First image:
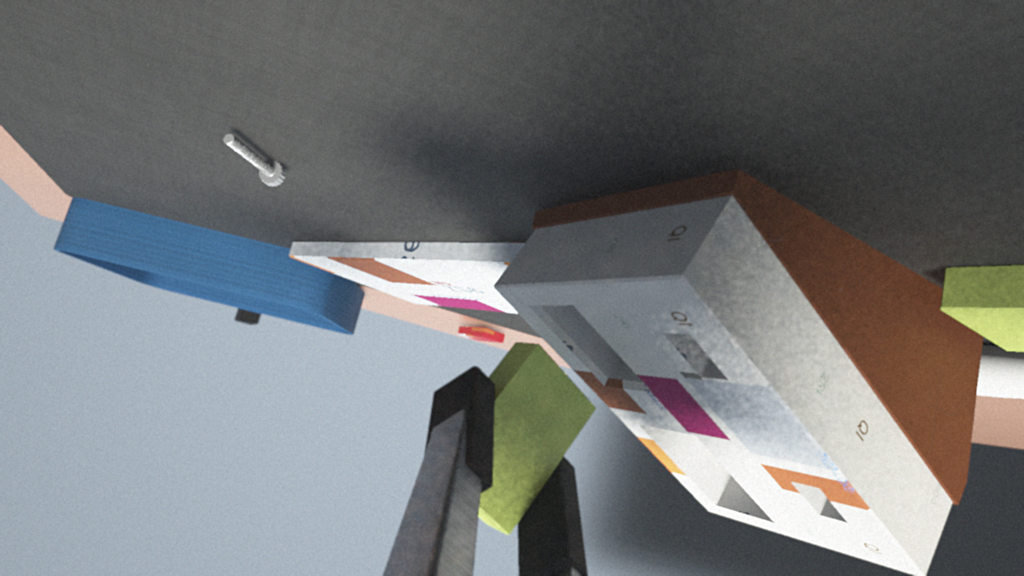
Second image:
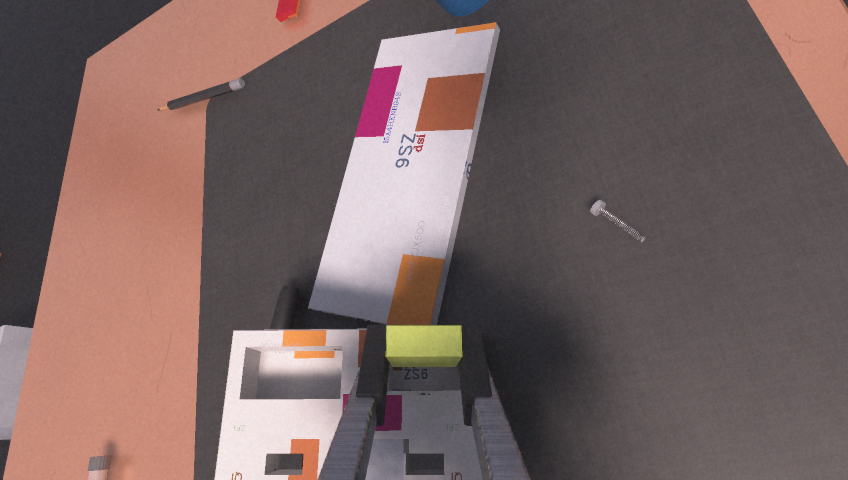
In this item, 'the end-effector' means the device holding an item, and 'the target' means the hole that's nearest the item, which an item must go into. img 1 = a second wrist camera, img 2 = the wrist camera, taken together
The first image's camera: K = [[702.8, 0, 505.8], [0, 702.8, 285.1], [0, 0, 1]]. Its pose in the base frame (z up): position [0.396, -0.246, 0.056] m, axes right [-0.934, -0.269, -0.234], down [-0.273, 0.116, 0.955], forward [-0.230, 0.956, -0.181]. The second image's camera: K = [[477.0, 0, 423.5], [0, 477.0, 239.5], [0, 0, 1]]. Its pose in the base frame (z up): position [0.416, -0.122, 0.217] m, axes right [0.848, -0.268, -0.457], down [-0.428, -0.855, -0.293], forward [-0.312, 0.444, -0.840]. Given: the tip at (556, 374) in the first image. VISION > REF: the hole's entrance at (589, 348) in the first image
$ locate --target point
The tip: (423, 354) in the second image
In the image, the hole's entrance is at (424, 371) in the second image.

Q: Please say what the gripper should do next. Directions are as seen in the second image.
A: Tilt the item's rear end 2° left, pivoting on its tip. Move the item 6.0 mm down in the image. Then slide it straight in.

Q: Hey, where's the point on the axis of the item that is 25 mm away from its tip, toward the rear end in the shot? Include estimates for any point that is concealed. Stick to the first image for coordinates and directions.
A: (499, 453)

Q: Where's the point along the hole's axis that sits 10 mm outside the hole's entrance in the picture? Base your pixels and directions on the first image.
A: (569, 380)

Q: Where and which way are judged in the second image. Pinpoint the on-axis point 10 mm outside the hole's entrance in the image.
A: (423, 369)

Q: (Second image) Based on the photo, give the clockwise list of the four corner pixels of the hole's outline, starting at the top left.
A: (388, 352), (460, 352), (461, 390), (388, 390)

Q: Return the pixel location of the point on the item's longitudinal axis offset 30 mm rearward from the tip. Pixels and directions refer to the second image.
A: (423, 344)

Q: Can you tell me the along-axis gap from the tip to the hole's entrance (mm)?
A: 8.9 mm

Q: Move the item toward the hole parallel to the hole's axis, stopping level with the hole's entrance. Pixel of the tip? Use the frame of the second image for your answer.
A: (424, 356)

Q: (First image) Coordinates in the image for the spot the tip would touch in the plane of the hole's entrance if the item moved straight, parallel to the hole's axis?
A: (574, 347)

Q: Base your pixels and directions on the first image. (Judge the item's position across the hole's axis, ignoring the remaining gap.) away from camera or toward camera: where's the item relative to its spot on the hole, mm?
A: away from camera, 5.0 mm

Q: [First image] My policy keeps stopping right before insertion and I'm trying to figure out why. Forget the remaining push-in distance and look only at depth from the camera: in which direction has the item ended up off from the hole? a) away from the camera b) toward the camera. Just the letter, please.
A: a
